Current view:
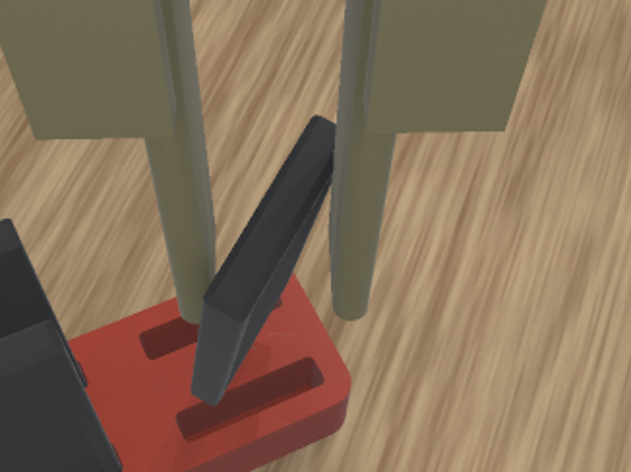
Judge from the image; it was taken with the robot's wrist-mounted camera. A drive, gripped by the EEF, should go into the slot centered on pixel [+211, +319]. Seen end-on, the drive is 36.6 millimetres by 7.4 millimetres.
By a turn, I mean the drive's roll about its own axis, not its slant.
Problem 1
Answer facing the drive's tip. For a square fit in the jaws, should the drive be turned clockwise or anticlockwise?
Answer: clockwise
